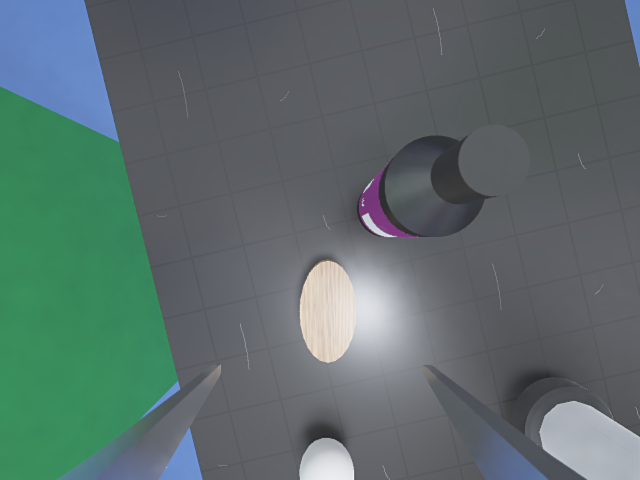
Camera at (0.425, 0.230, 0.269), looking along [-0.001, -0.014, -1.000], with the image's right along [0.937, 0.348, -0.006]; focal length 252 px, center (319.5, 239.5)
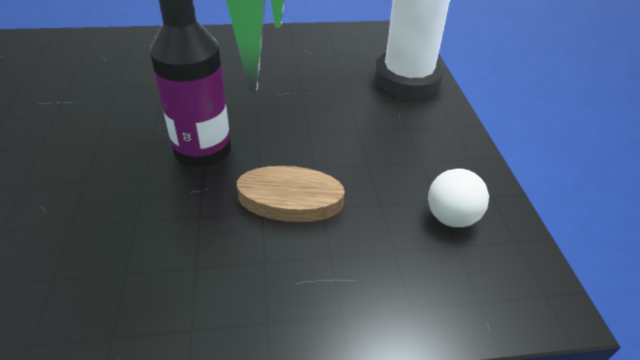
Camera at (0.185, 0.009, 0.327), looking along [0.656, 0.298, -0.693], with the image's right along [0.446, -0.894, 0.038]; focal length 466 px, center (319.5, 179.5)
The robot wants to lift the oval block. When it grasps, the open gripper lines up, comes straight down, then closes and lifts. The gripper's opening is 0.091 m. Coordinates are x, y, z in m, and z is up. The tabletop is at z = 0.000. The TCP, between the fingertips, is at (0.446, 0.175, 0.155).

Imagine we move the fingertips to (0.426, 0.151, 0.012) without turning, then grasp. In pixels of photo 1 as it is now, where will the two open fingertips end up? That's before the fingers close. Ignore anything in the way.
(251, 309) and (340, 309)

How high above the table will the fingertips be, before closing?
0.012 m

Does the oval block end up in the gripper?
No
